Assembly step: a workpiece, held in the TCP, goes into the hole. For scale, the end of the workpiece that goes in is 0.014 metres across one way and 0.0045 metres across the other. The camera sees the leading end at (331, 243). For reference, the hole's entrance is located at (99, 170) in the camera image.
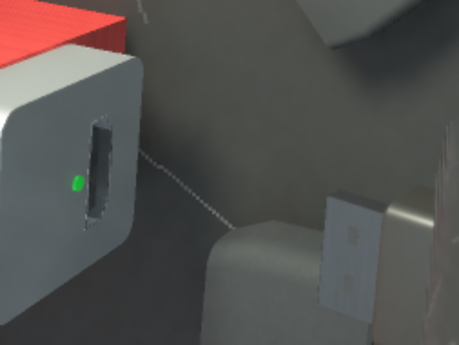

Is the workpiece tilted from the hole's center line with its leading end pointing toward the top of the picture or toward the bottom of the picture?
up
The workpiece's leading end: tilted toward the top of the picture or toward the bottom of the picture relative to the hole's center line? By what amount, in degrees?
5 degrees up
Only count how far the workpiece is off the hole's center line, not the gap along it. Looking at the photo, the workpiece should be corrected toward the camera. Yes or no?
No
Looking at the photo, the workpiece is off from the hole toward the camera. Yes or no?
Yes
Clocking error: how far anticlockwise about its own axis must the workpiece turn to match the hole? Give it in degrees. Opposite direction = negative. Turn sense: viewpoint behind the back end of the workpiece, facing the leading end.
-1
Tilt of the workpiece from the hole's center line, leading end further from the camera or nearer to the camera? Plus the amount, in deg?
10 degrees further
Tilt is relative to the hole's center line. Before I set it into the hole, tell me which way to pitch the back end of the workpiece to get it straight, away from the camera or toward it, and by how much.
Away from the camera by 10°
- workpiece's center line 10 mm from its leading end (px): (401, 267)
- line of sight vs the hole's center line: 61 degrees
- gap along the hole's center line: 35.9 mm
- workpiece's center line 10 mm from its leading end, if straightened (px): (408, 261)
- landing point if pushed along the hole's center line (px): (76, 183)
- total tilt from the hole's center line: 11 degrees
